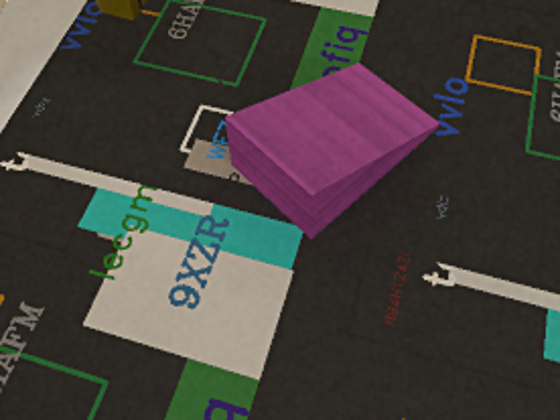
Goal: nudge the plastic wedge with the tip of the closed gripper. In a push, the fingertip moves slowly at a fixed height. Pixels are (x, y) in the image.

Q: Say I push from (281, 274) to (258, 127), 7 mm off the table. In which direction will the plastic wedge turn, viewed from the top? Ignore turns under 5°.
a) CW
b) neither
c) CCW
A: a
